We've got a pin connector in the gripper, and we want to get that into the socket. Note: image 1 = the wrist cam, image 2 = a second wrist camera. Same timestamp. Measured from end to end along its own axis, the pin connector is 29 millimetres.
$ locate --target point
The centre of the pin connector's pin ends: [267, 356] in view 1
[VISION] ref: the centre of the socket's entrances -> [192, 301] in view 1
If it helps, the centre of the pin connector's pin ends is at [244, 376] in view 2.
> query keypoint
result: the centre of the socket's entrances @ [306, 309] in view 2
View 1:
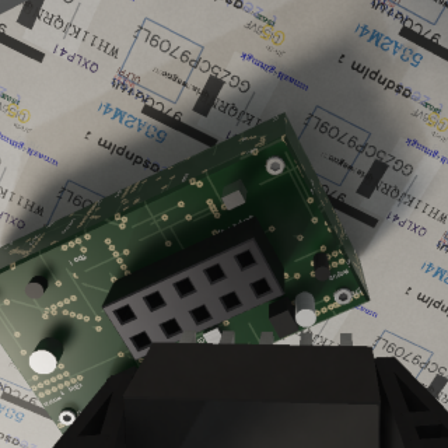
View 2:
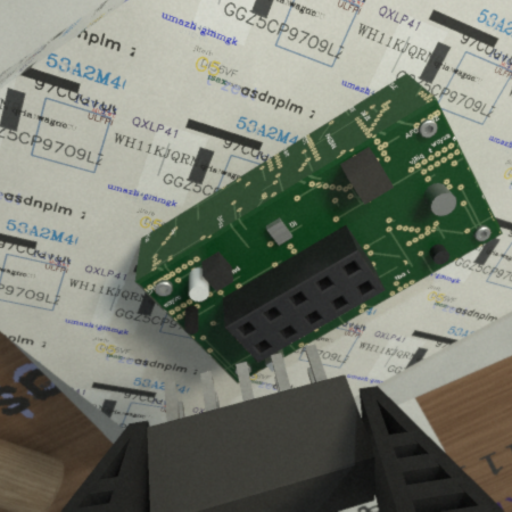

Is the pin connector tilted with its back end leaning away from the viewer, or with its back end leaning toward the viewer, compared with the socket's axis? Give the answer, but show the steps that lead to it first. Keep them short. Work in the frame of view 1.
If it were straight, the pin connector would be seen about 36° from end-on
It's seen about 29° from end-on
Its back end leans 36 - 29 = 7° toward the viewer, so its leading end points away from the viewer
=> toward
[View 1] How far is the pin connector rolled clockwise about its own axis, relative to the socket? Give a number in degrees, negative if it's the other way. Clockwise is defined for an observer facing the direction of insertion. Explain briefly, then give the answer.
Across its leading end, its midline runs from [185, 354] to [351, 357]
Matched to the socket, that would run from [194, 387] to [343, 323]
So it's rolled about 25° clockwise
=> 25
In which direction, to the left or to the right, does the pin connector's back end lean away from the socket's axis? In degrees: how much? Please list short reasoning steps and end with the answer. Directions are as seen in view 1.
Leading end at [267, 356]
20 mm back along its center line: [257, 414]
If it were straight, that would be at [266, 428]
The difference has a component of 10.6 px to the left
At about 5.72 px/mm, that's 10.6 / 5.72 = 1.9 mm
Its back end leans asin(1.9 / 20) = 5° that way, so its leading end points to the right
=> 5° left
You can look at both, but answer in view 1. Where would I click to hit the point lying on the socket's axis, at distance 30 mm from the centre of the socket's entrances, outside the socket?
[171, 389]
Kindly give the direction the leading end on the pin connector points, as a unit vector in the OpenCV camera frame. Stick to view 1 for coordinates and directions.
[0.07, -0.11, 0.99]
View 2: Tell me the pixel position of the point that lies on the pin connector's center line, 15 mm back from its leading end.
[256, 438]
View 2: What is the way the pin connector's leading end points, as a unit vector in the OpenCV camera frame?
[-0.23, -0.55, 0.80]
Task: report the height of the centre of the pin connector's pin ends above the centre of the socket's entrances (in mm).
19.2
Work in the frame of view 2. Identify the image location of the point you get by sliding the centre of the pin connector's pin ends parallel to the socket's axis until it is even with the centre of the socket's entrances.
[237, 319]
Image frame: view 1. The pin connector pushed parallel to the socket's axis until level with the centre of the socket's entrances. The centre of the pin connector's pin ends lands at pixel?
[269, 304]
